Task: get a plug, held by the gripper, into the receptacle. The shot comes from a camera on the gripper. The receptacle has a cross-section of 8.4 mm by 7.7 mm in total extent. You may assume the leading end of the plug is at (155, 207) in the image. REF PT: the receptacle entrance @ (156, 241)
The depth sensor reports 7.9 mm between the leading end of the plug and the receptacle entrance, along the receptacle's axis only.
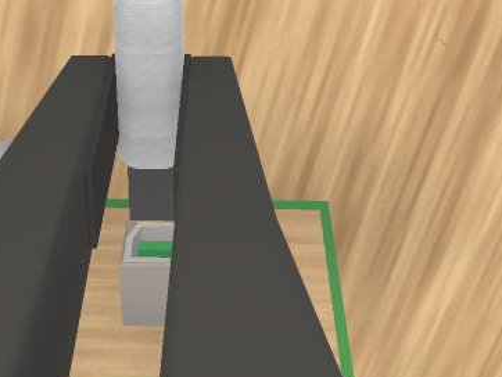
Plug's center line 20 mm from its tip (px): (151, 111)
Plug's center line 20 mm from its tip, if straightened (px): (151, 111)
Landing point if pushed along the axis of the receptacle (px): (156, 242)

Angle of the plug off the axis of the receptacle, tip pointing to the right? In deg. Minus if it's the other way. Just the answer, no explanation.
0

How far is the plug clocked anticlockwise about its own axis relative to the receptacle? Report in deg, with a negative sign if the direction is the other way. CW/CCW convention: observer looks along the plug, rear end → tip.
0
